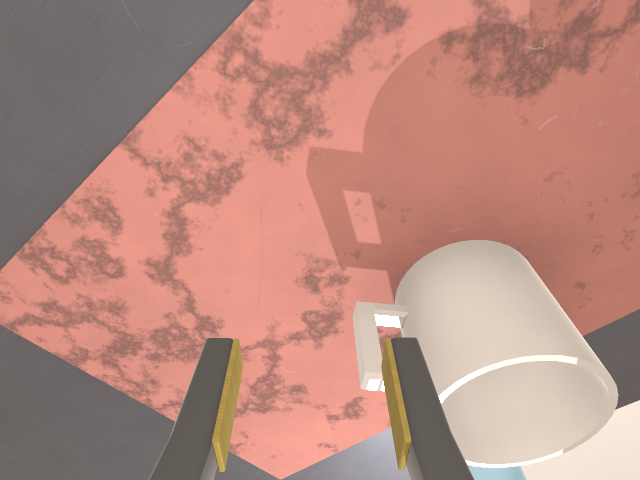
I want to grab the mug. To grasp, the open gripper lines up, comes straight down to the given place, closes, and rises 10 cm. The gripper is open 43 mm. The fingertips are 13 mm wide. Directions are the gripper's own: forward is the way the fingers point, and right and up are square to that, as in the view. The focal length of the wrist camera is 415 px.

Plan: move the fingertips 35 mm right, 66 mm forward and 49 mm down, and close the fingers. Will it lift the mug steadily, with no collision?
No.

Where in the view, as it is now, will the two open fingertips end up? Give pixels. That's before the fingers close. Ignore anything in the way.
(339, 317) and (425, 317)

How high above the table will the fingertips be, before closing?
38 mm

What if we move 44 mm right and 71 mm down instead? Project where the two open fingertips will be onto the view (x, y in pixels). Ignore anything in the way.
(367, 474) and (474, 474)

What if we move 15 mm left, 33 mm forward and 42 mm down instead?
(224, 360) and (326, 359)

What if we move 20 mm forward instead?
(249, 308) and (374, 308)

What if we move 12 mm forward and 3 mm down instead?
(247, 330) and (376, 330)

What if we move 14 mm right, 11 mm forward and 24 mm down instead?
(290, 373) and (409, 373)

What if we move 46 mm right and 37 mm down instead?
(381, 423) and (502, 423)

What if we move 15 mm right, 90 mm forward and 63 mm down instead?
(300, 306) and (376, 306)
